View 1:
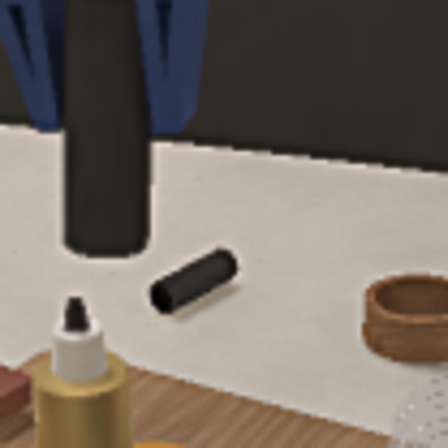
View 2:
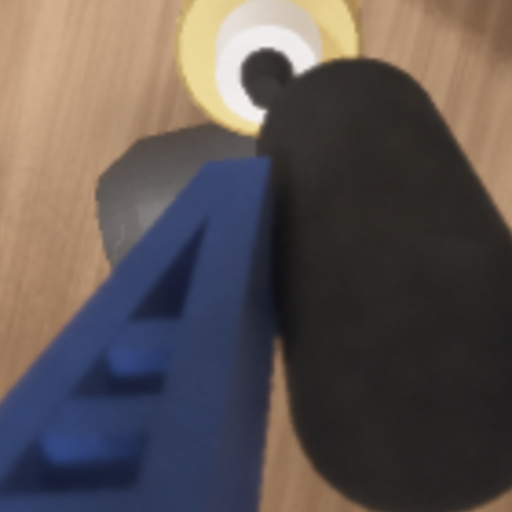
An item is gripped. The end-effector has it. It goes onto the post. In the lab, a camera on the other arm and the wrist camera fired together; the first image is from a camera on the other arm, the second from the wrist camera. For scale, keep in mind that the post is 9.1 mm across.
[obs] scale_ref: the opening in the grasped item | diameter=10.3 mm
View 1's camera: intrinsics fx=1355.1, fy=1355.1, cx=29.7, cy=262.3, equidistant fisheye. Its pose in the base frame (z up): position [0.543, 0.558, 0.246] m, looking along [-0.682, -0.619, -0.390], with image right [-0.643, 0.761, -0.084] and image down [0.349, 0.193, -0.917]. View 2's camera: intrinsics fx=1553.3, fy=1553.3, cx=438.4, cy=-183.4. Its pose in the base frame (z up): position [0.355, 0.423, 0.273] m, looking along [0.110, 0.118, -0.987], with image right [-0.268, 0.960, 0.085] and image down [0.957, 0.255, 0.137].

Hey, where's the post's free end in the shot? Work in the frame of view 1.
[74, 300]

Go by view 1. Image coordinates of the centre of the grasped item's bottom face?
[105, 244]

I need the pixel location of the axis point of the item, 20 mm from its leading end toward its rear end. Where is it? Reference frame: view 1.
[108, 119]

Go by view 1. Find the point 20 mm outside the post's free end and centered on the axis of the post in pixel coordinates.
[65, 183]

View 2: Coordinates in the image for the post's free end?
[265, 93]

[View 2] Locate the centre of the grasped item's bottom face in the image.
[350, 149]

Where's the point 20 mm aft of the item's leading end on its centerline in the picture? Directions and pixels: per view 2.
[384, 244]

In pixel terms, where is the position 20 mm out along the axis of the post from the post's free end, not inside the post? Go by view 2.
[257, 189]

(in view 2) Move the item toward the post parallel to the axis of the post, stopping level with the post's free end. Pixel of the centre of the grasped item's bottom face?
[346, 101]

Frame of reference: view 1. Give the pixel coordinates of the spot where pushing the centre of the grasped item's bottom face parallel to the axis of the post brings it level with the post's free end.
[109, 306]

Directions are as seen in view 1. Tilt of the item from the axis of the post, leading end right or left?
Left

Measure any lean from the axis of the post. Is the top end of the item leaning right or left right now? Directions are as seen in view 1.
Right

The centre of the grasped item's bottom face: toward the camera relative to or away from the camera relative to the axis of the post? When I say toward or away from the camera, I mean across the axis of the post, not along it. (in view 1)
Toward

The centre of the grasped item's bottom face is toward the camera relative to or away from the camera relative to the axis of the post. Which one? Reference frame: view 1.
Toward

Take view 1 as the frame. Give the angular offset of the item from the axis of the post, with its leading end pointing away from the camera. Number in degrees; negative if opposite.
-1.9

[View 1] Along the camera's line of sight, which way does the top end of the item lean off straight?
Away from the camera

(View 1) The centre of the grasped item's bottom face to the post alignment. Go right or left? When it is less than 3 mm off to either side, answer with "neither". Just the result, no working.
Left
